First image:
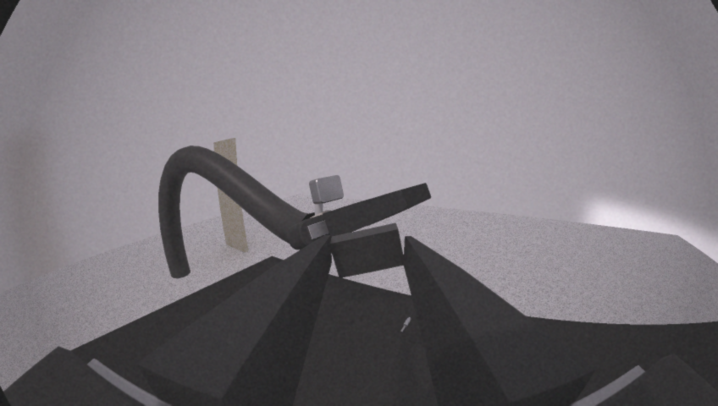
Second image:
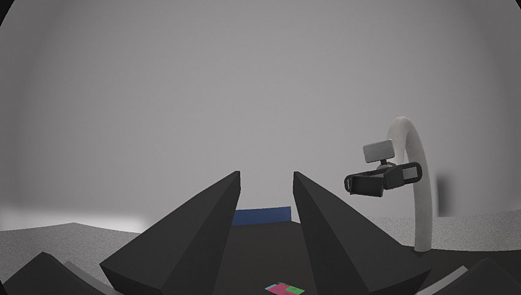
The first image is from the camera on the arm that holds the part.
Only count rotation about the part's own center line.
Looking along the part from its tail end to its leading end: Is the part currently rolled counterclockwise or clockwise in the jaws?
counterclockwise

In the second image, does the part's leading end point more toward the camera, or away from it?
toward
